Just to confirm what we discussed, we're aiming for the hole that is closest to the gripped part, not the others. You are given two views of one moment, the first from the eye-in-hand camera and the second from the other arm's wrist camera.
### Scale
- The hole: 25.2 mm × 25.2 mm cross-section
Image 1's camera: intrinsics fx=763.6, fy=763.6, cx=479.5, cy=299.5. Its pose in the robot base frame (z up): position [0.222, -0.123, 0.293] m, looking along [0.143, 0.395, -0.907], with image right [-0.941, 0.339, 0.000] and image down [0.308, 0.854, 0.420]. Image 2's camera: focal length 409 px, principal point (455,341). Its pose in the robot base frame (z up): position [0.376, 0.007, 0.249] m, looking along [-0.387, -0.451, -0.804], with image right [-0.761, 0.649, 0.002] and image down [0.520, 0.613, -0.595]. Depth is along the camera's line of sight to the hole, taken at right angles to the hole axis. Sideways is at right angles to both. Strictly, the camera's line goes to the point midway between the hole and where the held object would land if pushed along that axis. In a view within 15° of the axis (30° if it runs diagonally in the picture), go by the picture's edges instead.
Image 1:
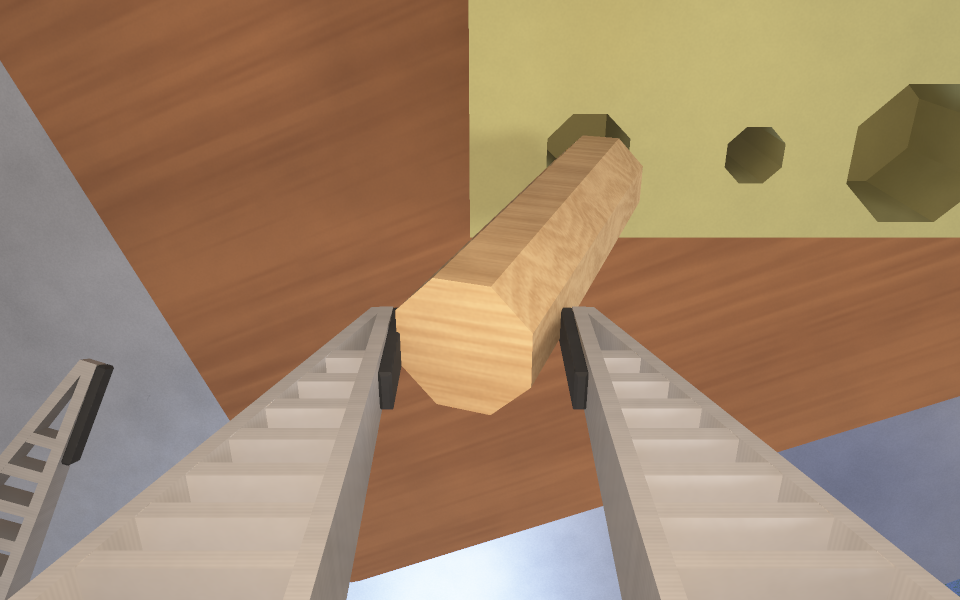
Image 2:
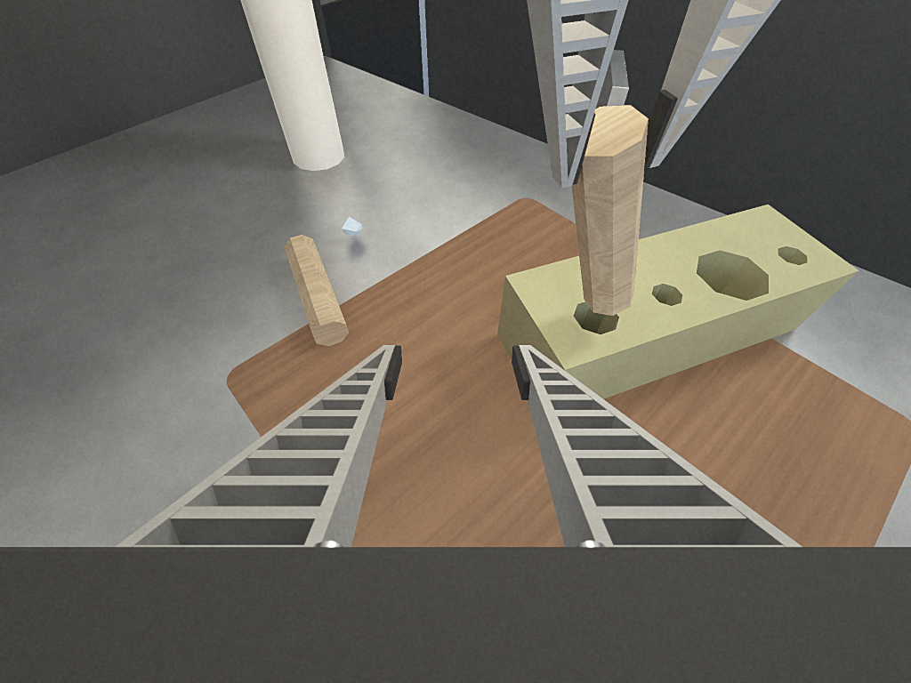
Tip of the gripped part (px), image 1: (597,179)
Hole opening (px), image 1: (587,155)
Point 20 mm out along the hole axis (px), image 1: (596,173)
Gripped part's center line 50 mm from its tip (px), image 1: (549,239)
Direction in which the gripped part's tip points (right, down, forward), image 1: [0.35, -0.41, 0.84]
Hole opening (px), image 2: (596,316)
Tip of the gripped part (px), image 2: (608,295)
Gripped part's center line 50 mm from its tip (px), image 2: (607,235)
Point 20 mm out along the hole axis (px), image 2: (606,293)
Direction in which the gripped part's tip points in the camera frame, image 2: [0.32, 0.45, 0.83]
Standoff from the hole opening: 20.1 mm
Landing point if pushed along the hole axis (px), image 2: (598,318)
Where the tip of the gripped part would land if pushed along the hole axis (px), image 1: (588,161)
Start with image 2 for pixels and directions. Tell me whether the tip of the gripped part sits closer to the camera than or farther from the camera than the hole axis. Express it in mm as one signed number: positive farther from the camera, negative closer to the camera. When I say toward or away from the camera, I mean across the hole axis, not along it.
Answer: -0.9
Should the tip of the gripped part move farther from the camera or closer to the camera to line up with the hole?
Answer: Farther
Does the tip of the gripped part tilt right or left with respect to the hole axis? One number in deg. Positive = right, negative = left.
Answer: 12.6
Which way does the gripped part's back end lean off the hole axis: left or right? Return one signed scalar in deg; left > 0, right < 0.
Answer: 12.6
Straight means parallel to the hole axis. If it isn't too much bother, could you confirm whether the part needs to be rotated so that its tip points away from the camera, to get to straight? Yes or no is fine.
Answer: No
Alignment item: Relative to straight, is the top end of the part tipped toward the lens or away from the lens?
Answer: The top end is tipped 16.3° toward the lens.
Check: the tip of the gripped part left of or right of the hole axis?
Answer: Right
